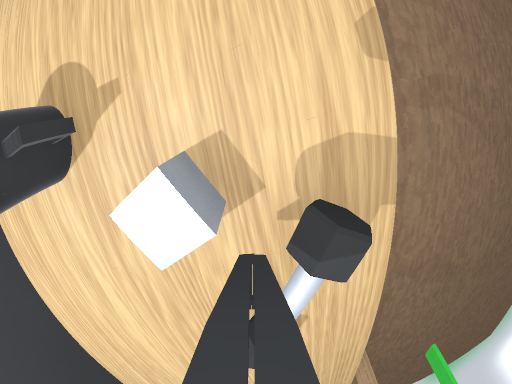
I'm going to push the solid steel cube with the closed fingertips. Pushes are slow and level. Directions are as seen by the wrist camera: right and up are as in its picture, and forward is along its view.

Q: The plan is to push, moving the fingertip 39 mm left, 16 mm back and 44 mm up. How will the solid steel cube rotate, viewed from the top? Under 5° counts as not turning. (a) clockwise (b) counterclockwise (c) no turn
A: b

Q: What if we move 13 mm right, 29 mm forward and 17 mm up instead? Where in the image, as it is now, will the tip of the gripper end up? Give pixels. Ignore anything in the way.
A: (270, 223)

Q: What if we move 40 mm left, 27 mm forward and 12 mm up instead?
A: (200, 231)
